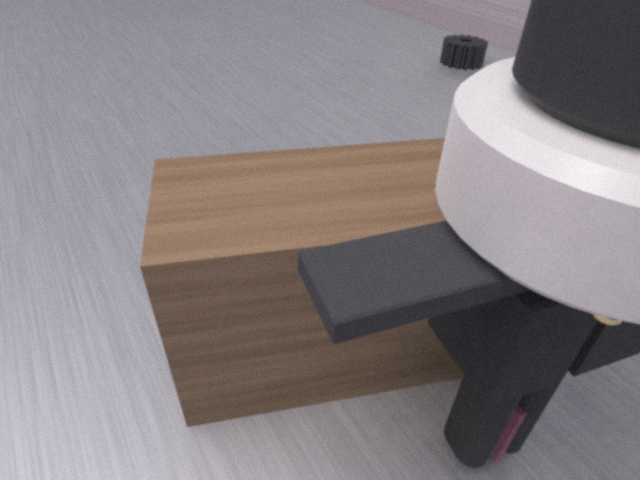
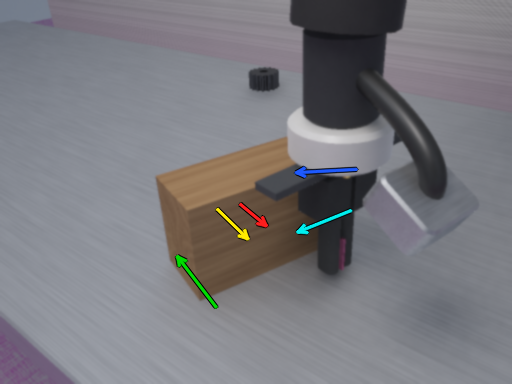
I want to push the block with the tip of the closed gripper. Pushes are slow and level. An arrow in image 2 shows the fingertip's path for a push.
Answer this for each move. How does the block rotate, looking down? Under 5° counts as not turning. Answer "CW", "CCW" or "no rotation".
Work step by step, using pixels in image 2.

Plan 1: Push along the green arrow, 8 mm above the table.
Center of mass: [252, 210]
Path: [215, 306] to [177, 256]
Looking along the push, its line passes 58 mm left of the center of mass.
Pushing on the left turns it clockwise.
Answer: CW
